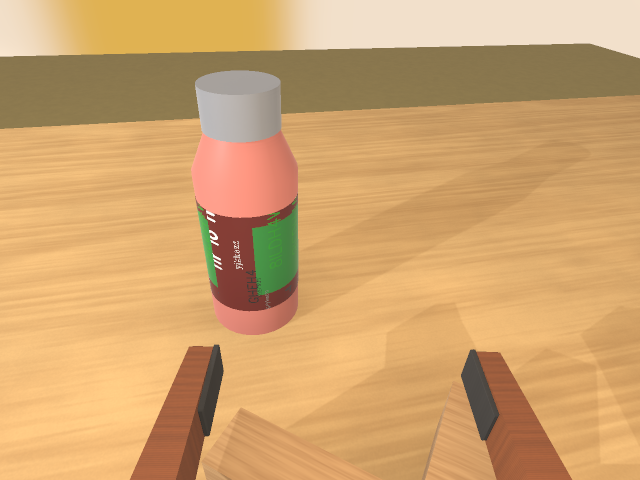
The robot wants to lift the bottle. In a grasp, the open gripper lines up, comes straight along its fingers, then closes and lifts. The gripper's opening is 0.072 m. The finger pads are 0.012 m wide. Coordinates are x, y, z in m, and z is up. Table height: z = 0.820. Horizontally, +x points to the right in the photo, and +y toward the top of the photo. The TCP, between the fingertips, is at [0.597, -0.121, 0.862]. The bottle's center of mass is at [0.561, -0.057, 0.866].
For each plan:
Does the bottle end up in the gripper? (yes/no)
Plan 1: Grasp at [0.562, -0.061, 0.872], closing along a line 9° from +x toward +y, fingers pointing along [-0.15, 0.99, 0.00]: yes
